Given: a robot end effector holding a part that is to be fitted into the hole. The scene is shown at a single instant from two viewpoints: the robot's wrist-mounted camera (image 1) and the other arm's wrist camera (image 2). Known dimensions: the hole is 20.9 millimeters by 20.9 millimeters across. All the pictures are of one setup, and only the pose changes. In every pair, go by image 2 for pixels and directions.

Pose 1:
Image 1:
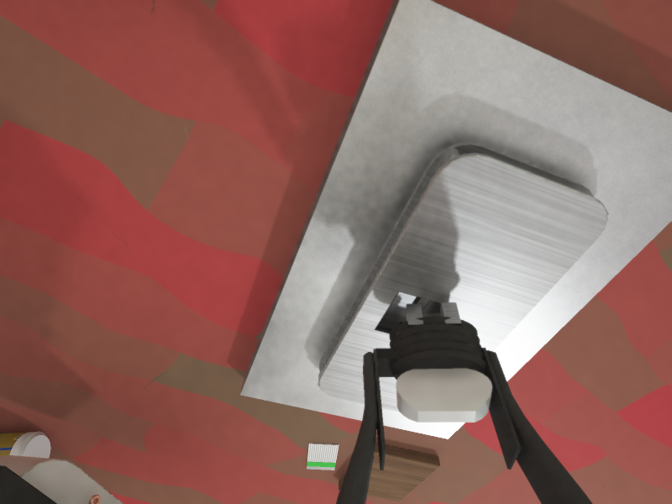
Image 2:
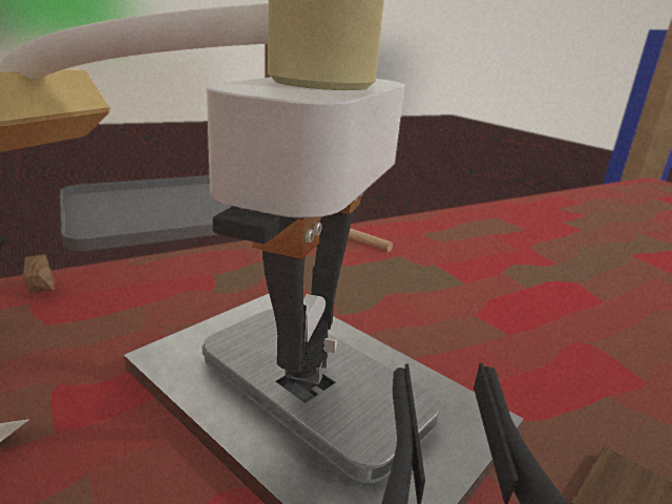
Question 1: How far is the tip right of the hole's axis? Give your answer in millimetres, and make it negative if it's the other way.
0.8
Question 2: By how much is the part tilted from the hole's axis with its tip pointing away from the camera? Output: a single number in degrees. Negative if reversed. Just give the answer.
3.2
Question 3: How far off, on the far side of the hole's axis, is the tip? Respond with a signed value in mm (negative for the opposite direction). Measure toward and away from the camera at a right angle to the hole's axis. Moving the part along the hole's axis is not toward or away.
6.8
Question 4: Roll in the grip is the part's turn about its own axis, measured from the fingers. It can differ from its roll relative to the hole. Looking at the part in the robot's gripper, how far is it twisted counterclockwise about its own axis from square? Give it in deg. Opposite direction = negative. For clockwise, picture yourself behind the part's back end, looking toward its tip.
4.8
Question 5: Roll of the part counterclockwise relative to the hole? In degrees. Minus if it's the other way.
27.1

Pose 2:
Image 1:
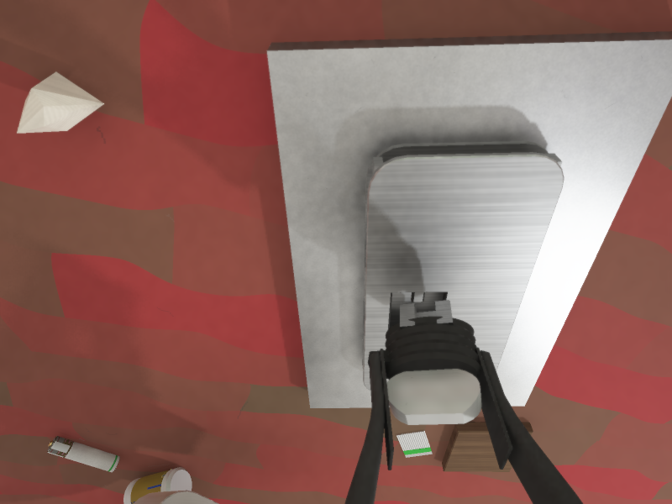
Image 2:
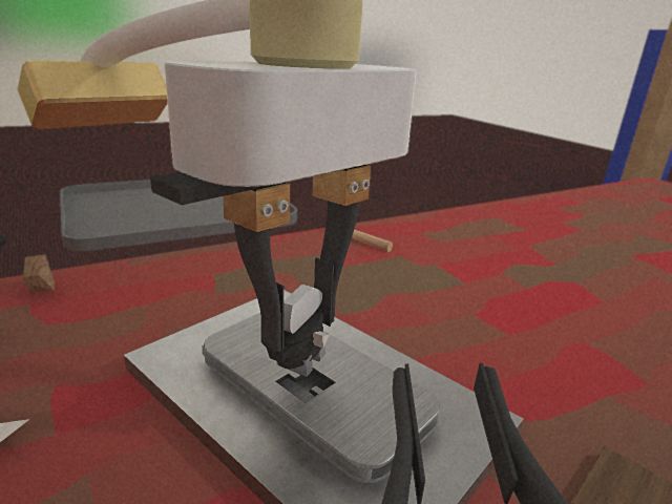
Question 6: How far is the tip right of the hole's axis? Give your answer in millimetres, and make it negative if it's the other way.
-2.7
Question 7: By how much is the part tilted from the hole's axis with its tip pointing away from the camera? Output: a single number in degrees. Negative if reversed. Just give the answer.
5.0
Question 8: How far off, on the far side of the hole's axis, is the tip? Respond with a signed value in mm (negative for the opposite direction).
5.9
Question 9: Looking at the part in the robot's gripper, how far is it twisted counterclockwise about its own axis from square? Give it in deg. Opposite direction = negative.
13.4
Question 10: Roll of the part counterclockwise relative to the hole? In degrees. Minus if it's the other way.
13.4
